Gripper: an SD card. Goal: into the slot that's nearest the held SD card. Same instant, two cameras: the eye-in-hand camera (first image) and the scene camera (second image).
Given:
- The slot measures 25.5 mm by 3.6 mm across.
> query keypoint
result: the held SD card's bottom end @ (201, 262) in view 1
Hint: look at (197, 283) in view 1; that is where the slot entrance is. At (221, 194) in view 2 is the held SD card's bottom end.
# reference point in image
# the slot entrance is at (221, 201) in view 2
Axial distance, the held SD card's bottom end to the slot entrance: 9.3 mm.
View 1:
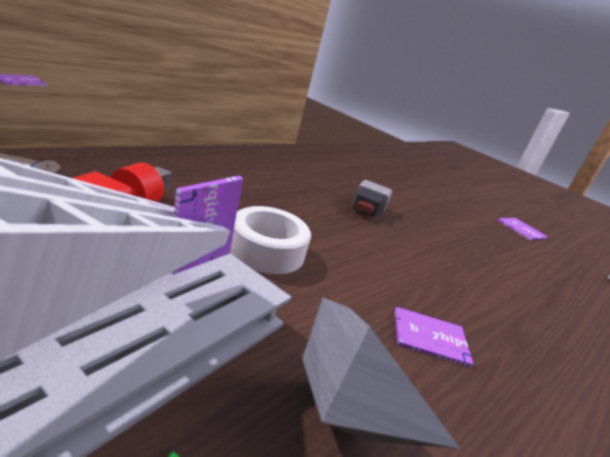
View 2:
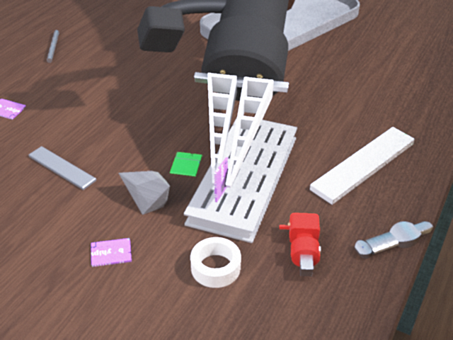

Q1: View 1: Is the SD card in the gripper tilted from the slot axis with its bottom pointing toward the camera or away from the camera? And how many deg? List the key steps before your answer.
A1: Bottom at (201, 262)
30 mm back along its center line: (211, 188)
If it were straight, that would be at (213, 186)
The difference has a component of 2.5 px toward the camera
At about 1.28 px/mm, that's 2.5 / 1.28 = 2.0 mm
Its upper end leans asin(2.0 / 30) = 4° that way, so its bottom points away from the camera
Final answer: away, 4°
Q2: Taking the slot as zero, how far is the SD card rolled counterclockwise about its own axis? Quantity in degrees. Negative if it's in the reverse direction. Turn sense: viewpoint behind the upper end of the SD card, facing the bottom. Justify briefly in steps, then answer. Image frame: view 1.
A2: Across its bottom, its midline runs from (171, 273) to (228, 252)
Matched to the slot, that would run from (172, 275) to (226, 251)
So it's rolled about 4° clockwise
Final answer: -4
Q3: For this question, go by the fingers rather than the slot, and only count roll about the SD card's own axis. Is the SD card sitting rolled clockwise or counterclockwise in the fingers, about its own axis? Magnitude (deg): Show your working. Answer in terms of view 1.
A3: Across its bottom, its midline runs from (171, 273) to (228, 252)
Square in the fingers, that would run from (176, 278) to (222, 248)
So it's rolled about 14° clockwise
Final answer: clockwise, 14°
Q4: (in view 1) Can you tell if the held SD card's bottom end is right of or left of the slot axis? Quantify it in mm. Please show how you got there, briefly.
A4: Bottom at (201, 262), slot at (197, 283)
Gap along the axis ≈ 9.3 mm
Pushed straight in, it lands at (197, 283)
Its miss has a component of 0.7 px right
Scale that way ≈ 2.82 px/mm
Offset = 0.7 / 2.82 = 0.2 mm
Final answer: right, 0.2 mm
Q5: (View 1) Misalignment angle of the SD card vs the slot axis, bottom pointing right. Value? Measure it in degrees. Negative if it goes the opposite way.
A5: +1
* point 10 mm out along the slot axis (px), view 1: (200, 261)
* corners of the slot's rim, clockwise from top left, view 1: (164, 293), (220, 270), (226, 274), (170, 299)
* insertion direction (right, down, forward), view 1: [-0.25, 0.86, 0.45]
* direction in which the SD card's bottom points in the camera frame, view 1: [-0.24, 0.83, 0.51]
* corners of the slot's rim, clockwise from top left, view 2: (224, 191), (228, 192), (218, 212), (214, 211)
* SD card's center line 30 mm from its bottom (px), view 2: (221, 166)
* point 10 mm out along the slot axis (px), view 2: (221, 193)
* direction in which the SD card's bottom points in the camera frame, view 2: [0.00, 0.79, 0.61]
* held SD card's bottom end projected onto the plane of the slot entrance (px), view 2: (221, 202)
